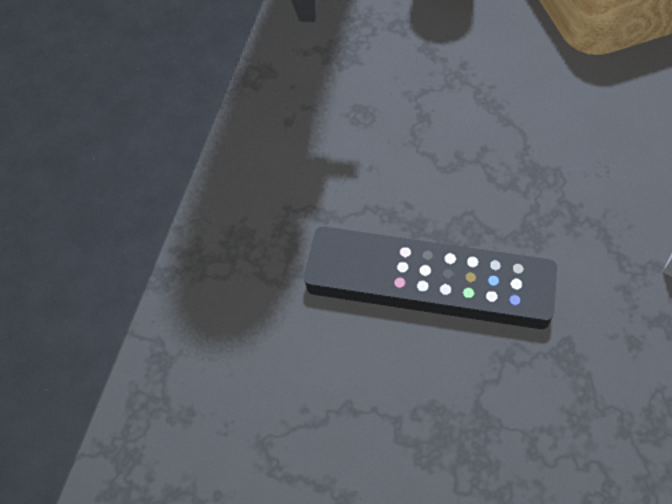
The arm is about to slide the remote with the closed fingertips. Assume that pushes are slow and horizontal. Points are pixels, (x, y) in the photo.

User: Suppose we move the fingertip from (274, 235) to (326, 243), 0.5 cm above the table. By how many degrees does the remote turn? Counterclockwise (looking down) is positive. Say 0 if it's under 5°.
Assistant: 0
